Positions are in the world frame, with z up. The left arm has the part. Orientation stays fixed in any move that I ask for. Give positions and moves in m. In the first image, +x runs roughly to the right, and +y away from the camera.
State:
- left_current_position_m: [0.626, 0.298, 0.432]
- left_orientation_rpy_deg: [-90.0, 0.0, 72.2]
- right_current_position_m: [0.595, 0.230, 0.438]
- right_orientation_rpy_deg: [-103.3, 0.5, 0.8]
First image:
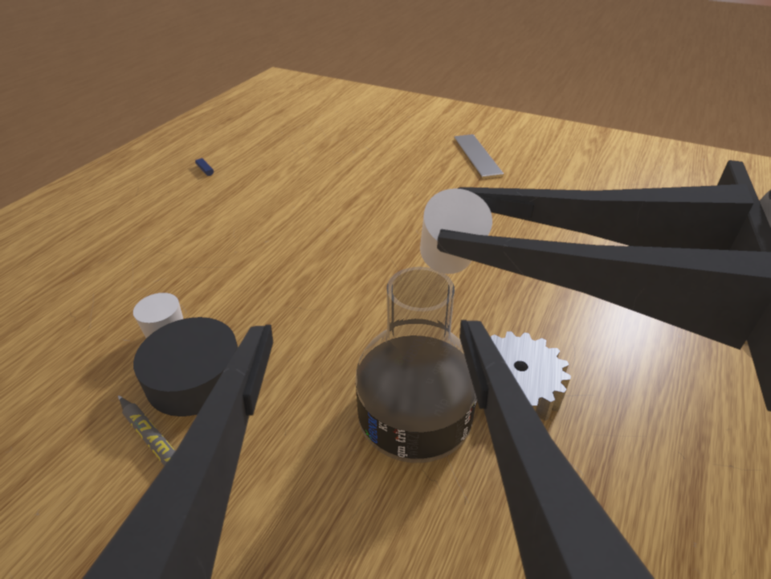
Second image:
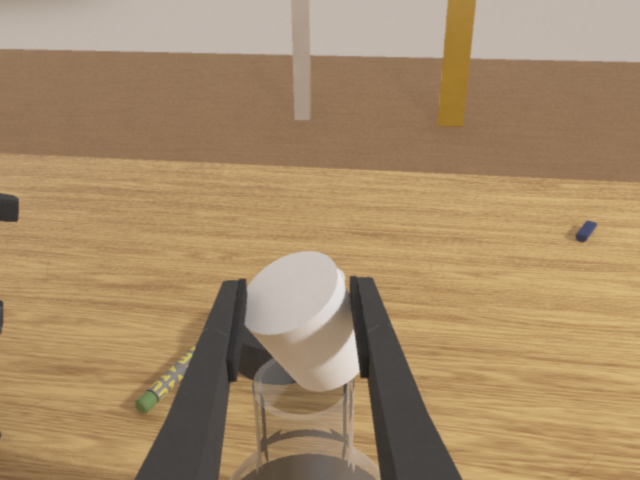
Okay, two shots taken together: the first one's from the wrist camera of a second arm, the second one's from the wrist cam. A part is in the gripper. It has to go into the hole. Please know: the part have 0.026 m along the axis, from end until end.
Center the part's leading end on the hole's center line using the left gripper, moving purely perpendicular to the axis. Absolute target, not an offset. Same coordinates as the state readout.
[0.615, 0.294, 0.432]
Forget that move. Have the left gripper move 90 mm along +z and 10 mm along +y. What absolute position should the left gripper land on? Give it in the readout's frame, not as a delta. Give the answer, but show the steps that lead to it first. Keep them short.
Now at [0.626, 0.298, 0.432]
Move by [0.000, 0.010, 0.090]
x: 0.626 + 0.000 = 0.626
y: 0.298 + 0.010 = 0.308
z: 0.432 + 0.090 = 0.522
So: [0.626, 0.308, 0.522]
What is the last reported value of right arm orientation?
[-103.3, 0.5, 0.8]
